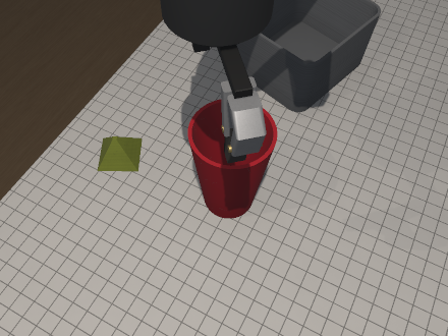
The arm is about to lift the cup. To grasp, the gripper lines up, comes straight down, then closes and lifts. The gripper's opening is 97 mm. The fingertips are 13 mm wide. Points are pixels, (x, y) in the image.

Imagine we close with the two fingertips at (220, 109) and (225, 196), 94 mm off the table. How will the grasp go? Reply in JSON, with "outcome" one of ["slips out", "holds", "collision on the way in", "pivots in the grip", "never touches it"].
{"outcome": "holds"}
